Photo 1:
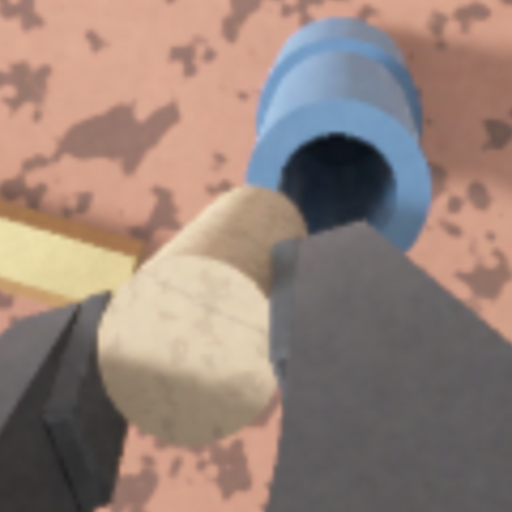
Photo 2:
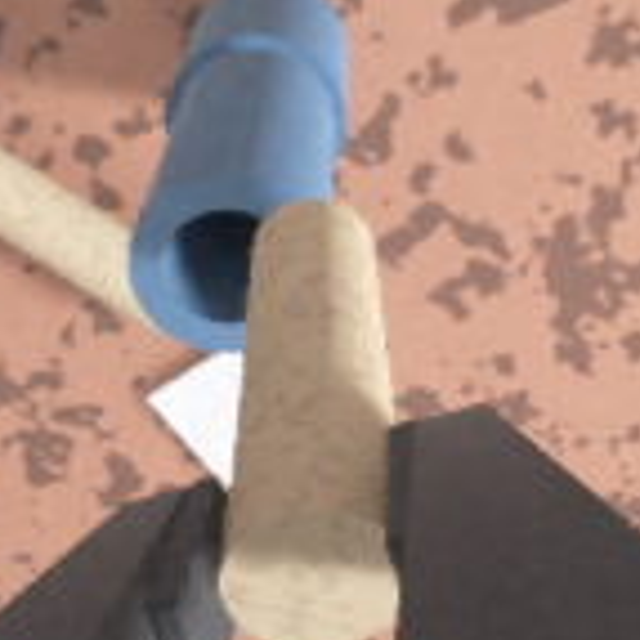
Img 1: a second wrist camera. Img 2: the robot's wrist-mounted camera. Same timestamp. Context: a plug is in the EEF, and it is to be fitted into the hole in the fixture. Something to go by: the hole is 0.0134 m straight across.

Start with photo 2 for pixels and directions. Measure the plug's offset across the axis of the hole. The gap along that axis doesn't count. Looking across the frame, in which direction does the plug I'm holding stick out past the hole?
To the right.

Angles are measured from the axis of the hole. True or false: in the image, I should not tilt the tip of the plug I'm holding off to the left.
True

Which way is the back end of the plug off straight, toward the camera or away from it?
Away from the camera, by 6°.

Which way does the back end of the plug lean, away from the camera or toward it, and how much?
Away from the camera, 6 degrees.

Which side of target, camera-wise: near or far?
Near.
